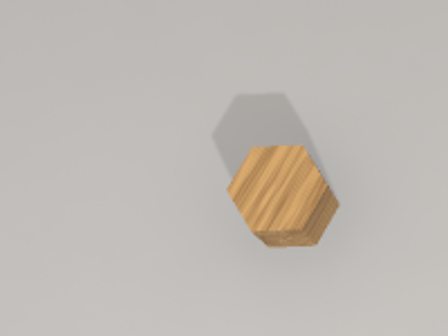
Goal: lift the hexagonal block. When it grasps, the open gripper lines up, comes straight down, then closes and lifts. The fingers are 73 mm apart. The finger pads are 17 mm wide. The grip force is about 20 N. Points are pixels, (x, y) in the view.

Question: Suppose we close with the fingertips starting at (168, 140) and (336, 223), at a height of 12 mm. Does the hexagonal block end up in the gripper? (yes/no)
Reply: yes
